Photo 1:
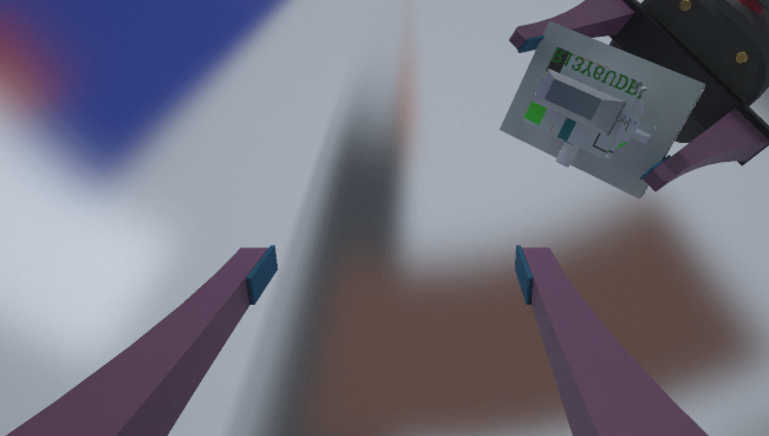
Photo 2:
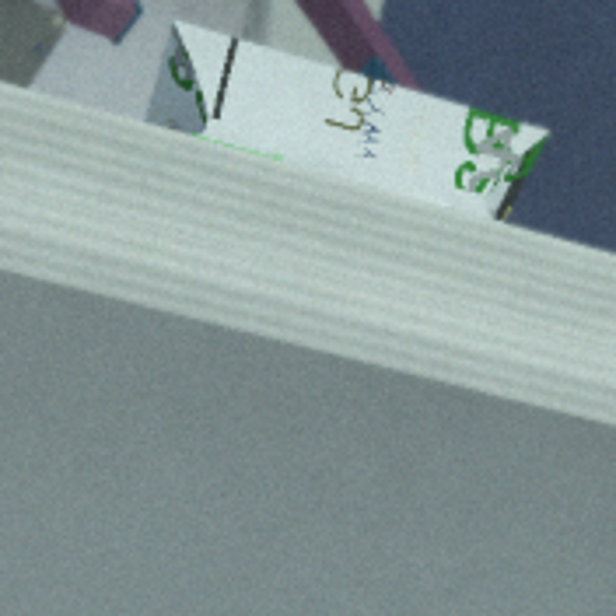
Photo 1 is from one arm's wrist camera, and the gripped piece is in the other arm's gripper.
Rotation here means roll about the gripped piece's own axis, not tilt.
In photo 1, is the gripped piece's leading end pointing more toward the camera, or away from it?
toward
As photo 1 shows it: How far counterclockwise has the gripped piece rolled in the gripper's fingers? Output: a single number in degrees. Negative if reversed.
20
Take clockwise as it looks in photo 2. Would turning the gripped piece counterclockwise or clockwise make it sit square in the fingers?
counterclockwise
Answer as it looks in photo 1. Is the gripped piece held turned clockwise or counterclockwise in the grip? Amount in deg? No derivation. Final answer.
counterclockwise, 20°
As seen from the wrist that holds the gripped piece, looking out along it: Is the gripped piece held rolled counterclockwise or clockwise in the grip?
clockwise
